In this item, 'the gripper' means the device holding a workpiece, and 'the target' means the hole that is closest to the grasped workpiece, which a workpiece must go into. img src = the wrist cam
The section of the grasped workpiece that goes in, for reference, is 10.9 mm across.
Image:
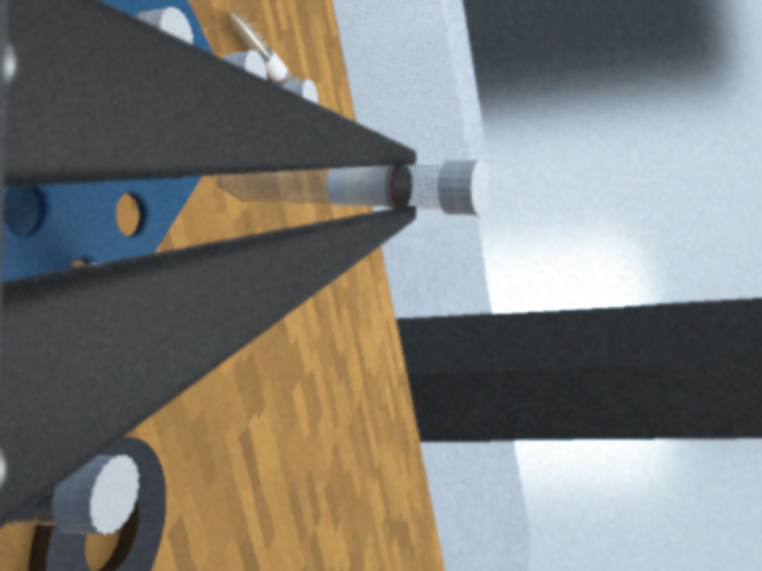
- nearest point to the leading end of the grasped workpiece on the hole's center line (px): (240,202)
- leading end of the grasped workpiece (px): (219,182)
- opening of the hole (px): (133,214)
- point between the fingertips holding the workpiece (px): (410,184)
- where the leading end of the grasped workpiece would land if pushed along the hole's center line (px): (109,195)

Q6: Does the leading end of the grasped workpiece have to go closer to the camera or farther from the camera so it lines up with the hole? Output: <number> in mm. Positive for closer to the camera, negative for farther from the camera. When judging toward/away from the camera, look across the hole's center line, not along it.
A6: -10.4

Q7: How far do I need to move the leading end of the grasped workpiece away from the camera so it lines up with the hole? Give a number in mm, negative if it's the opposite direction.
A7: 10.4
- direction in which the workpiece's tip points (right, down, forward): [-0.92, 0.02, 0.39]

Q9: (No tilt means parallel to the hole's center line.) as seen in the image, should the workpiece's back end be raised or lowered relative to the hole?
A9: it should be raised.

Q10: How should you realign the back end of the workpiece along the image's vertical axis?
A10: Tilt it up

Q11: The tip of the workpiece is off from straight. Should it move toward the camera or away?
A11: toward
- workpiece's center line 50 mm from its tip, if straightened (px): (382,163)
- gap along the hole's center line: 37.8 mm
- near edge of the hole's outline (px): (118,216)
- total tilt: 11 degrees
